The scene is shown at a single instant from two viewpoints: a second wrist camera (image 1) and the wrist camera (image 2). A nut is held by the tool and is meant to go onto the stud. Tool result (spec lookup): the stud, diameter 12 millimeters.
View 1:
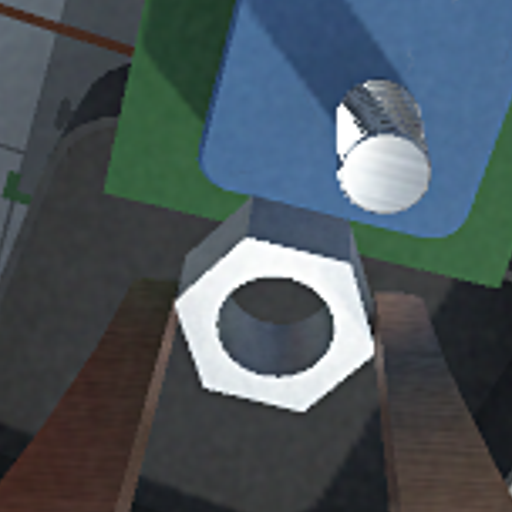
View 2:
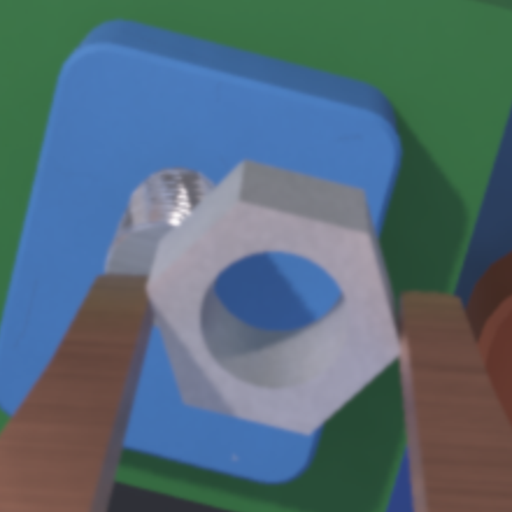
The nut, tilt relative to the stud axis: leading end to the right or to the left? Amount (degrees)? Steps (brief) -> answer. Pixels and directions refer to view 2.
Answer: Leading end at [277, 268]
10 mm back along its center line: [274, 319]
If it were straight, that would be at [273, 315]
The difference has a component of 1.9 px to the right
At about 11.87 px/mm, that's 1.9 / 11.87 = 0.2 mm
Its tail end leans asin(0.2 / 10) = 1° that way, so its leading end points to the left
Final answer: Left, 1°

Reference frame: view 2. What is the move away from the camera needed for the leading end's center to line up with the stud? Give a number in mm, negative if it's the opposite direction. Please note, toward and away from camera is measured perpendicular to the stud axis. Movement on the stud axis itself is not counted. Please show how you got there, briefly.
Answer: View 2: leading end at [277, 268], stud at [159, 276]
View 1: leading end at [279, 277], stud at [385, 174]
Let g be the gap along the axis, d the offset away from view 2's camera, and s the offset to the right in view 2
s ≈ 11.1 mm
In view 2 it looks -3.8 mm out along the axis: 0.41 g + 0.91 d - 0.09 s = -3.8
In view 1 it looks 10.5 mm out along the axis: 0.46 g - 0.84 d - 0.3 s = 10.5
Solving: g = 13.4 mm, d = -9.1 mm
Final answer: +9.1
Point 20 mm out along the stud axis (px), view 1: [396, 260]
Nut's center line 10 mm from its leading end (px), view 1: [275, 326]
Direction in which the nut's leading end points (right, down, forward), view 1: [0.05, -0.33, 0.94]
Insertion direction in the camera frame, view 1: [0.04, -0.36, 0.93]
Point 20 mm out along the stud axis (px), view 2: [131, 367]
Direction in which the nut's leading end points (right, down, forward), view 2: [0.03, -0.23, 0.97]
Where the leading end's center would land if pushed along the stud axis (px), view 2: [282, 216]
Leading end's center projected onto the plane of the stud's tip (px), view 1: [284, 219]
